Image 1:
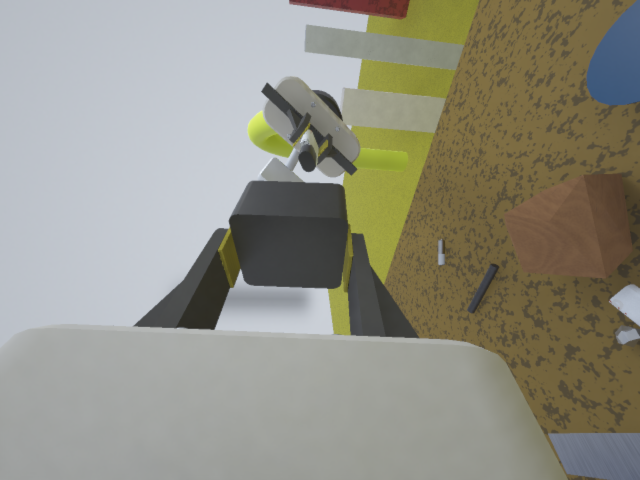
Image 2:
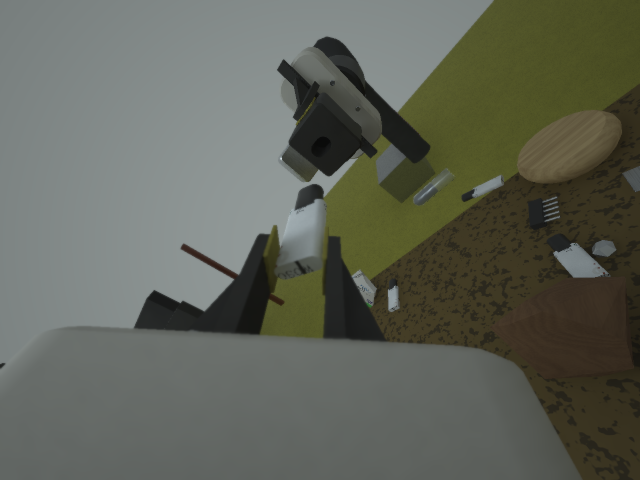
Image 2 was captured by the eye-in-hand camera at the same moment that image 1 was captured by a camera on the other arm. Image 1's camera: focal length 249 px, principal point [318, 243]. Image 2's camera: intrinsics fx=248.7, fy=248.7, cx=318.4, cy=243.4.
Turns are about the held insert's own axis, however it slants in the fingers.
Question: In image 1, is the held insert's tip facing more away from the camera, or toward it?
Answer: toward

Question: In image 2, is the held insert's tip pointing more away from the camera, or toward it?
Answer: away

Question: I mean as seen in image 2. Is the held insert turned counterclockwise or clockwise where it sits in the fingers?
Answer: counterclockwise
